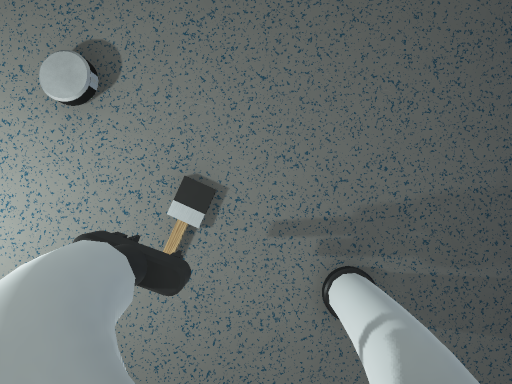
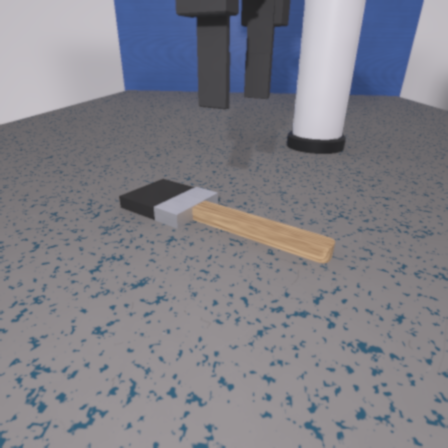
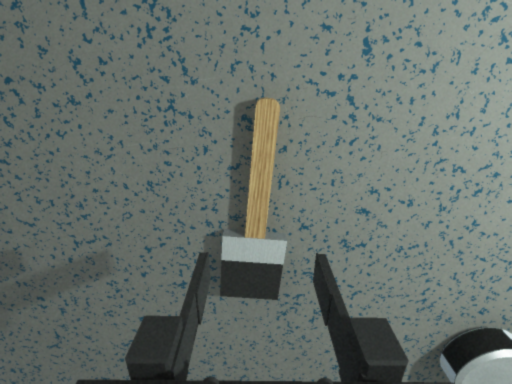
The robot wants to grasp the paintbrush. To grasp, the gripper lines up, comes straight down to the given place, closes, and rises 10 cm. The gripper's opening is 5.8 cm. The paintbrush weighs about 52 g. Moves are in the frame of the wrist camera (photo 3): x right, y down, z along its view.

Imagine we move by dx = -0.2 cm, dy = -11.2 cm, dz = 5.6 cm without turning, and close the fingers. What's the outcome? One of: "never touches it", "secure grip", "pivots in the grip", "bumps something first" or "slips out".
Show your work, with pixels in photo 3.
Open fingertips: (219, 99) and (295, 100)
Their height above the table: 0.4 cm
Way in: clear.
The fingers overlap it by 0.8 cm from their tips.
Width at the pads: 1.7 cm
Once gripped, the pads press on it head-on.
Weight: about 52 g
Center of mass: (254, 234), 11.5 cm horizontally from the middle of where it's gripped
The pads can hold that.
Answer: secure grip
